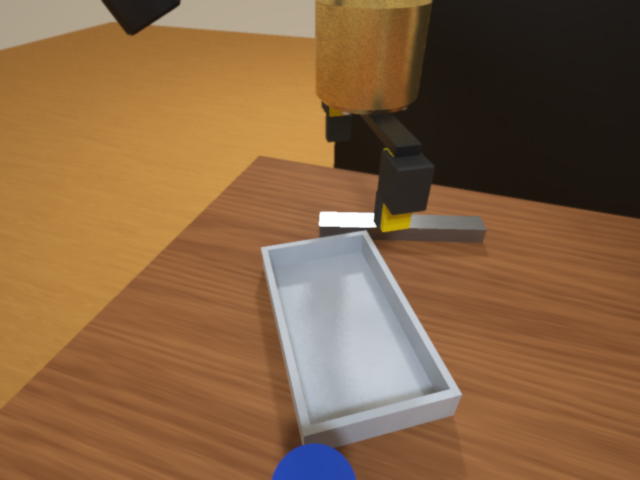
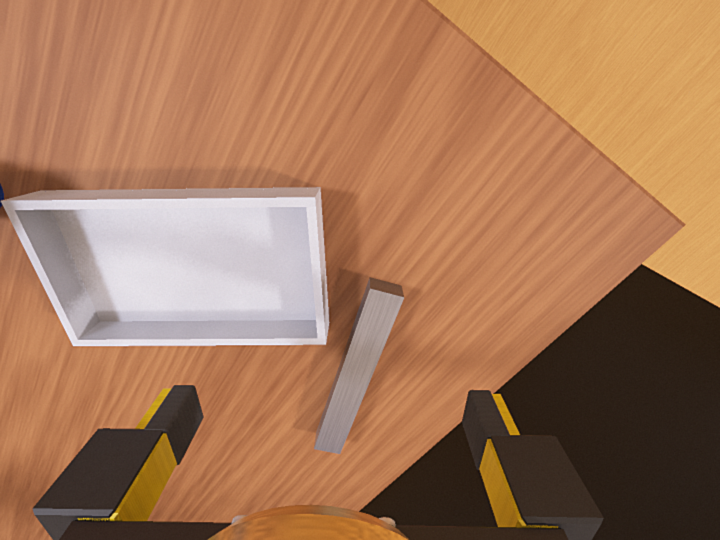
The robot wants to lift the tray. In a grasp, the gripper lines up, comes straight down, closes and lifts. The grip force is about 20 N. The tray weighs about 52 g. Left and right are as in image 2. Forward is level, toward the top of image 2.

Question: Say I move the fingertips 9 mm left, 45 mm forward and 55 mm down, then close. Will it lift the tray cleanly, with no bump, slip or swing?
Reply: Yes.
